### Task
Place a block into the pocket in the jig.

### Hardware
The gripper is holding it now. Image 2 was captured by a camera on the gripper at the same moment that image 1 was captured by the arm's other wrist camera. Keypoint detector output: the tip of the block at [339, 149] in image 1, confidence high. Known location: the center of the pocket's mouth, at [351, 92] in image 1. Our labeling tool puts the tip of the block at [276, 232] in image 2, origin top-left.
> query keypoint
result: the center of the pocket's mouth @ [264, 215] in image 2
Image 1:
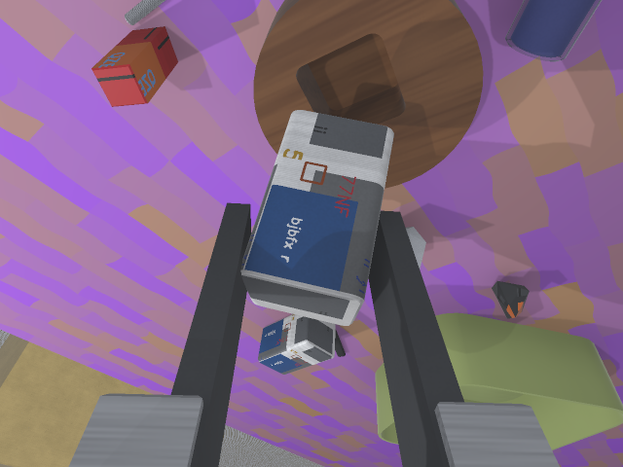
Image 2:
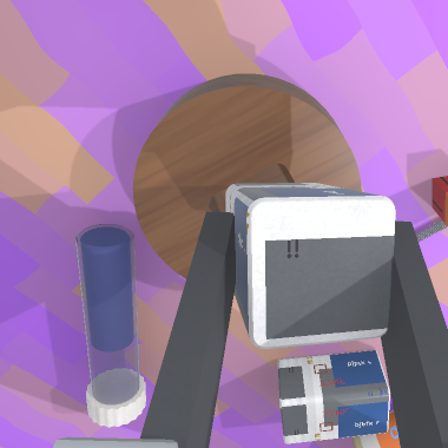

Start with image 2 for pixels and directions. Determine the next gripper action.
Tilt the block's tail end 9.5 degrees to the left and 17.9 degrees away from the viewer, pivoting on its tip. Roll it 30.4 degrees anticlockwise, as seen from its tail end. Shift the block 0.0042 m to the left and 0.0072 m away from the viewer. Then guide it straight in.
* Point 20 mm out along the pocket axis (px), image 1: [352, 117]
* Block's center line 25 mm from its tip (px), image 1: [324, 207]
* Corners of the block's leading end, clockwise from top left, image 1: [293, 108], [393, 127], [376, 183], [295, 166]
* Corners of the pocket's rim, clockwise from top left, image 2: [203, 200], [281, 159], [321, 230], [249, 265]
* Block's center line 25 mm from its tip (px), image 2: [292, 246]
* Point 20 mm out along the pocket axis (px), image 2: [265, 238]
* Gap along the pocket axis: 0.0297 m
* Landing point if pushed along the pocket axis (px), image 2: [274, 199]
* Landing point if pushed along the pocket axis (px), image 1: [340, 108]
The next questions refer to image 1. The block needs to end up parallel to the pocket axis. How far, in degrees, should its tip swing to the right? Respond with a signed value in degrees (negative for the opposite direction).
-10.3
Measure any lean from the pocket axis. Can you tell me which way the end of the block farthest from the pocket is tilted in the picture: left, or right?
Left
